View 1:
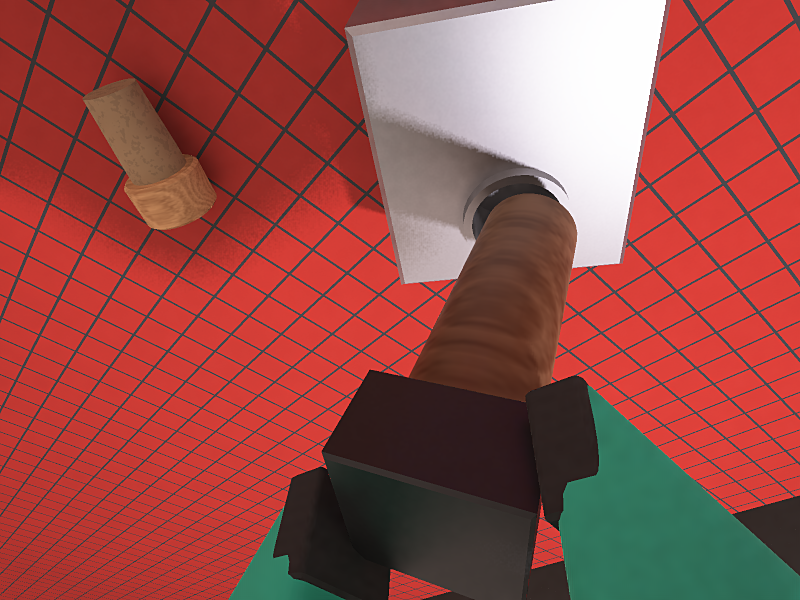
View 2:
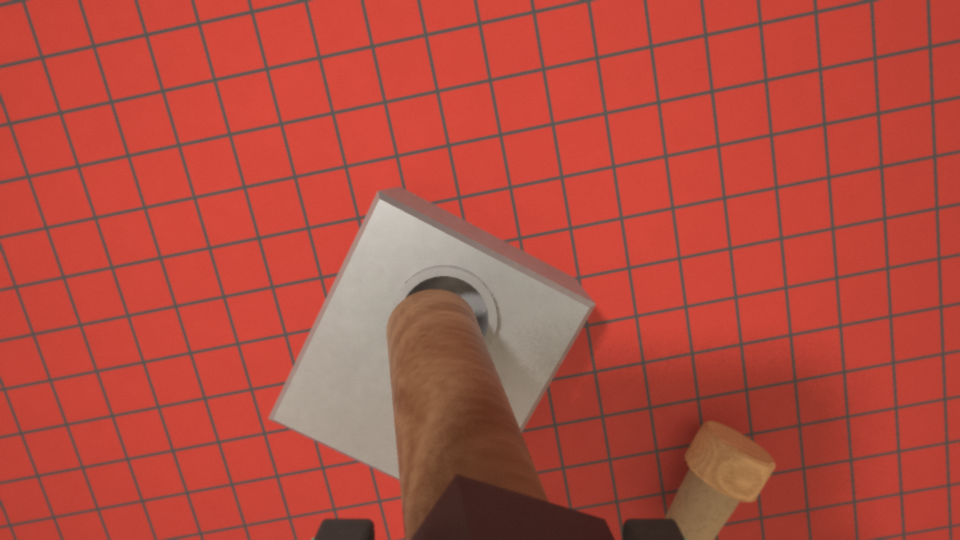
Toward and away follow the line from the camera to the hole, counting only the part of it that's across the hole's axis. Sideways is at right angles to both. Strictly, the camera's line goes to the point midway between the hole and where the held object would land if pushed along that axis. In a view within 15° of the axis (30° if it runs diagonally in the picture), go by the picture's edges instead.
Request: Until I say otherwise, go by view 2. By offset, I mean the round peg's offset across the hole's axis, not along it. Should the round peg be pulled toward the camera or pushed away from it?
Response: pulled
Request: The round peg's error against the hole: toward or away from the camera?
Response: Away
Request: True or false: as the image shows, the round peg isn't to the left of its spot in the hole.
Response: False
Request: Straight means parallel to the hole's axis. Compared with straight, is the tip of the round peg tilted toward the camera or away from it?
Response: The tip is tilted 10° toward the camera.
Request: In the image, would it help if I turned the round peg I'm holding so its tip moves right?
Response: Yes
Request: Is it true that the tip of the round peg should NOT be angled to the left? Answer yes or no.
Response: yes
